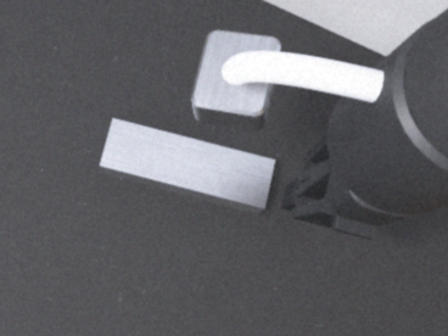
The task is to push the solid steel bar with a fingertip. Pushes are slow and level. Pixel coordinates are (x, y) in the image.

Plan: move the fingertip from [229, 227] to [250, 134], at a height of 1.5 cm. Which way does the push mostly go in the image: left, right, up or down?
up

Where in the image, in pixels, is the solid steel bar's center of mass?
[185, 166]

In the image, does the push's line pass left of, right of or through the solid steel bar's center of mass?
Right of it

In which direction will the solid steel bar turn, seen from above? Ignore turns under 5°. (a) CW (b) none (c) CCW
c
